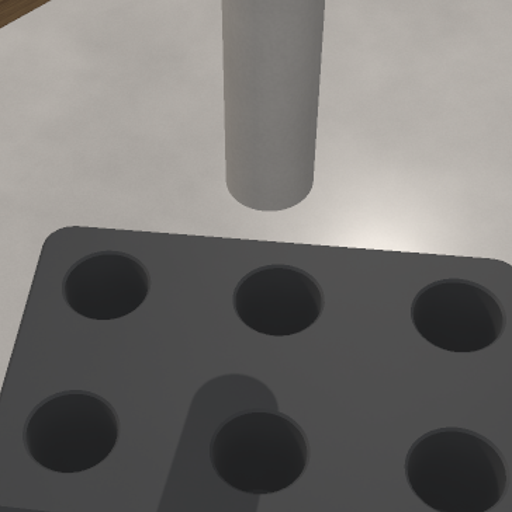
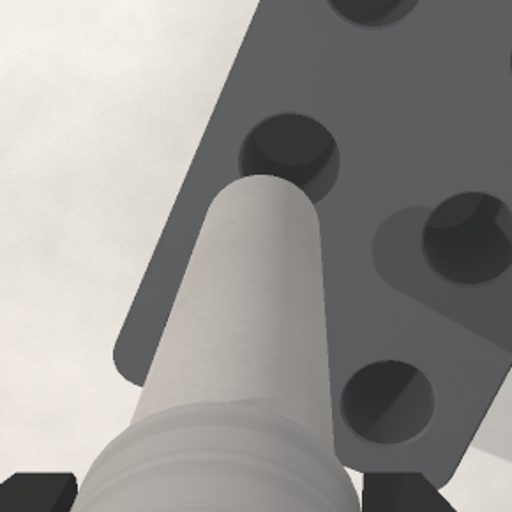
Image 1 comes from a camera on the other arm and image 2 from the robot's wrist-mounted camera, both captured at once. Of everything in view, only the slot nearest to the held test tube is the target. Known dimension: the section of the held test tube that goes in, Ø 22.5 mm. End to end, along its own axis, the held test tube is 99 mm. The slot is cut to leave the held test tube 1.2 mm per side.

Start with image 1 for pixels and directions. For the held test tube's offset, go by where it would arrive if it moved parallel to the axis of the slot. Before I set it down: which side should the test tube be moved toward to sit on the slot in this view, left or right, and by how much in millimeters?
Right, 3 millimeters

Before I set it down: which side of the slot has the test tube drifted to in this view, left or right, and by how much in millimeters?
Left, 3 millimeters

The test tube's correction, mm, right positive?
3 mm

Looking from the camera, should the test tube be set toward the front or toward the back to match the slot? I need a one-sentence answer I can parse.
It should be set toward the front.

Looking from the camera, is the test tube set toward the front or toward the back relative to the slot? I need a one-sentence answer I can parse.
It is set toward the back.

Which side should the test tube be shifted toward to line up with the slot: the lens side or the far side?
the lens side
